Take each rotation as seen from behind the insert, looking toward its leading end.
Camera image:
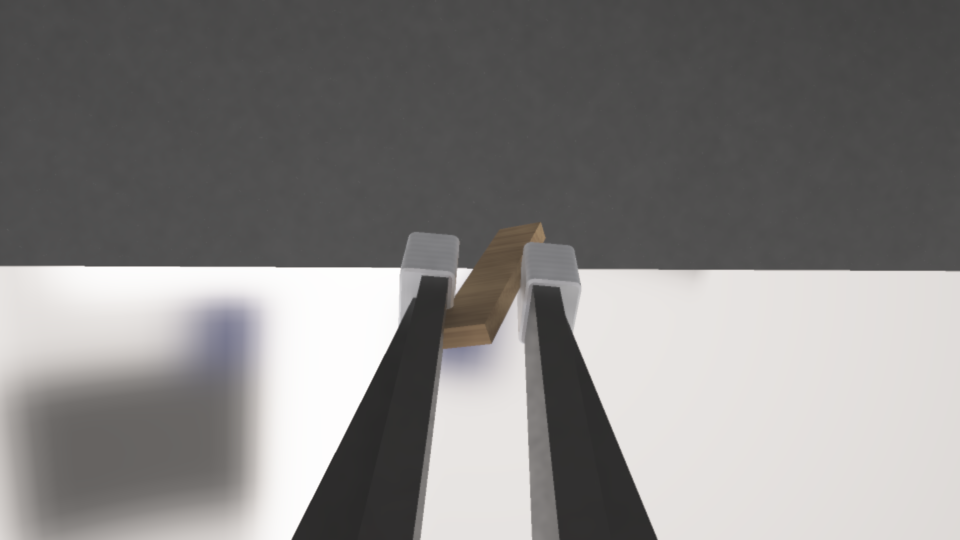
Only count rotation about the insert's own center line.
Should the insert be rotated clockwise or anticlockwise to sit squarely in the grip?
Clockwise
